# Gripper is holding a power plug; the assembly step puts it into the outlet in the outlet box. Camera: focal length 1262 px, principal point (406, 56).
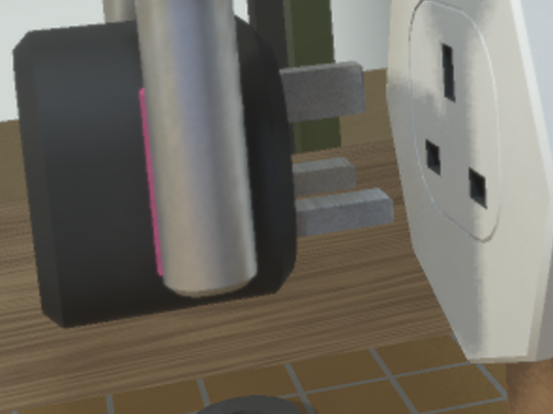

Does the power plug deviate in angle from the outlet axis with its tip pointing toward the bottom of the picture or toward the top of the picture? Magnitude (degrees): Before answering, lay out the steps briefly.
Tip at (365, 131)
50 mm back along its center line: (48, 173)
If it were straight, that would be at (48, 174)
The difference has a component of 0.5 px toward the top of the picture
At about 6.59 px/mm, that's 0.5 / 6.59 = 0.1 mm
Its rear end leans asin(0.1 / 50) = 0° that way
Answer: 0°
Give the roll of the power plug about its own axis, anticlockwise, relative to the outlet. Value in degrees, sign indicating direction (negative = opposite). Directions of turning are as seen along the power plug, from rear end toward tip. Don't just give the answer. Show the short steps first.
Across its tip, its midline runs from (360, 62) to (369, 199)
Matched to the outlet, that would run from (360, 62) to (369, 199)
So it's rolled about 0°
Answer: 0
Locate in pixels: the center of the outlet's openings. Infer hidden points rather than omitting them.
(450, 116)
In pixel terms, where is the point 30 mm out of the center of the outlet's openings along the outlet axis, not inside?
(274, 140)
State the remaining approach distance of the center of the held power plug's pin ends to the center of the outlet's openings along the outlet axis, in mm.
14.9 mm
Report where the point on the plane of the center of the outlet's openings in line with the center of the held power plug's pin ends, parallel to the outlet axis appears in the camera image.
(451, 119)
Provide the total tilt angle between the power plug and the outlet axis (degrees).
0
